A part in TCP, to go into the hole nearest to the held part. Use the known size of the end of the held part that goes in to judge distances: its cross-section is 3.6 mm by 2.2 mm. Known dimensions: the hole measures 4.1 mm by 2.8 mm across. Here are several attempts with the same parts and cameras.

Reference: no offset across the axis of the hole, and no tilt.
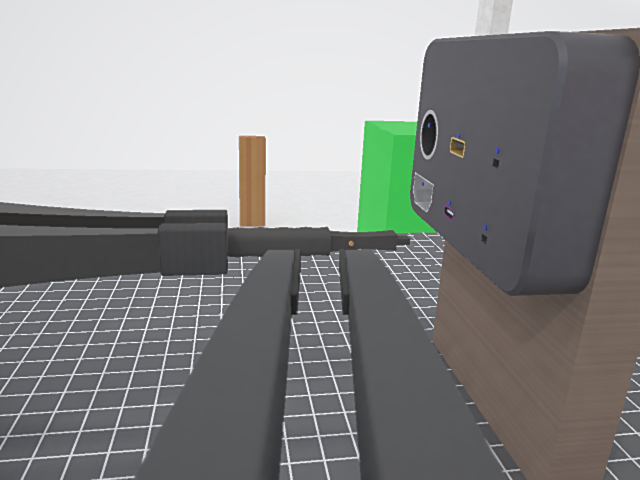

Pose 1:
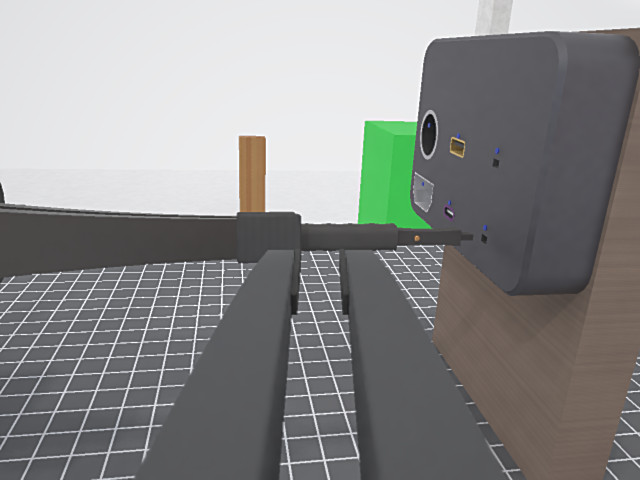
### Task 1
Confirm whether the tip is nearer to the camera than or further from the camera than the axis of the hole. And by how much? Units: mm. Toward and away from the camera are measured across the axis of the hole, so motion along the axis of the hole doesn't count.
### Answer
Further, 0.3 mm
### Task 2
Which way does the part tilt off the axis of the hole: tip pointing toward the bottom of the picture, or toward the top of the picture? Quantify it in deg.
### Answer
0°
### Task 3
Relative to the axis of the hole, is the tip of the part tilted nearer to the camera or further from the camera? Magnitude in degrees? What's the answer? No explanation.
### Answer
Nearer, 1°
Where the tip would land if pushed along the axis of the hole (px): (483, 236)
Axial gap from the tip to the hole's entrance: 4.7 mm

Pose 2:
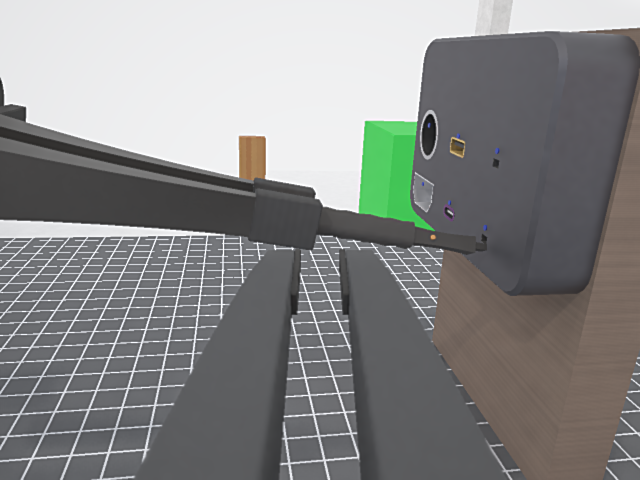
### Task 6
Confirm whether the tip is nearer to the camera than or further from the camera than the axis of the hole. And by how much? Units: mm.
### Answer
Nearer, 2.9 mm
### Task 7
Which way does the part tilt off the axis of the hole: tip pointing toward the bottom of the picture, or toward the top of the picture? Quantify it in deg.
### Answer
Down, 9°
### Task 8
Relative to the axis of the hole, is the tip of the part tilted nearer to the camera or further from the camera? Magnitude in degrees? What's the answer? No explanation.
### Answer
Further, 3°
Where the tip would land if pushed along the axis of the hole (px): (488, 247)
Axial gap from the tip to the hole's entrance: 1.4 mm
